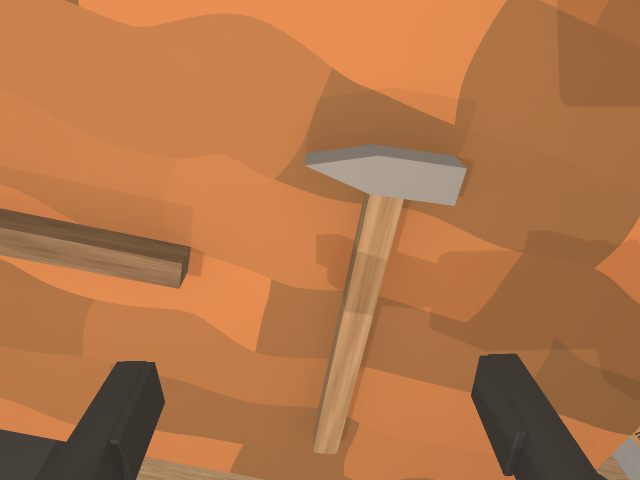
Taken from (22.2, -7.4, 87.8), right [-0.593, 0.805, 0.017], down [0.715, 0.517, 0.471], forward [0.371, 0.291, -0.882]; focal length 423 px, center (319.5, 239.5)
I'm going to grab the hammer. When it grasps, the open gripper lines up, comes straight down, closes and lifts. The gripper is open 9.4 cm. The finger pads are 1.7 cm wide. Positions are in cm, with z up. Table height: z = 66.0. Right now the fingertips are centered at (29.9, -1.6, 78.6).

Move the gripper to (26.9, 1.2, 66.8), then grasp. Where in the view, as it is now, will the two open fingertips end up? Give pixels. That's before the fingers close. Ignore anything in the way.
(302, 201) and (477, 199)

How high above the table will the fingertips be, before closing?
0.8 cm

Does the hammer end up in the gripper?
Yes.

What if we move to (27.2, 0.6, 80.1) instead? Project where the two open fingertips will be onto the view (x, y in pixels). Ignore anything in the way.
(266, 400) and (628, 393)

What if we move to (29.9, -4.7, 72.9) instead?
(135, 239) and (372, 235)
